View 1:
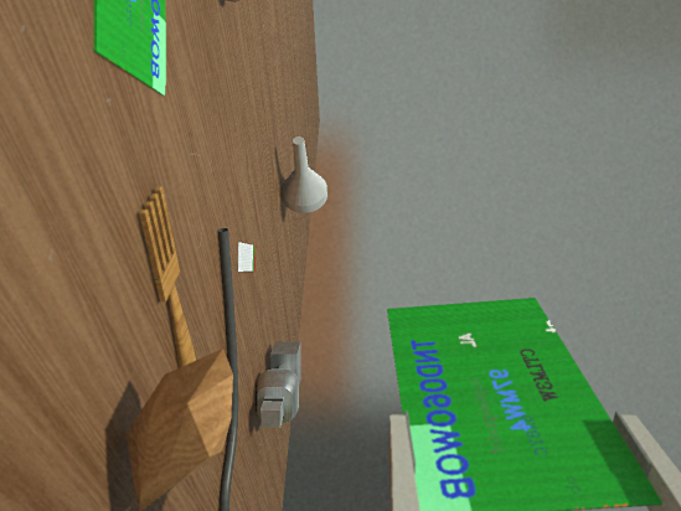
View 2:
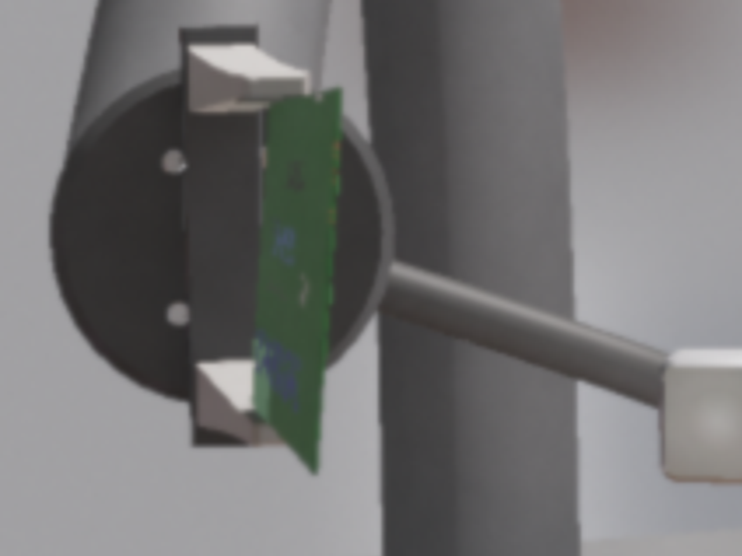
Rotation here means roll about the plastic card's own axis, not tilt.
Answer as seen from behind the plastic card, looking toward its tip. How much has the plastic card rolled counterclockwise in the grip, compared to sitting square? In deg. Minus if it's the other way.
5
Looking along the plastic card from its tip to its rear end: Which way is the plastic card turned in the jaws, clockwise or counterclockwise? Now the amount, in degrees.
5 degrees clockwise
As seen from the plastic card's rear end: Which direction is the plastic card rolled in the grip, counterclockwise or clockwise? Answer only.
counterclockwise
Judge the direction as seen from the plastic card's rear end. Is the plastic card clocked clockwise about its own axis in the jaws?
no
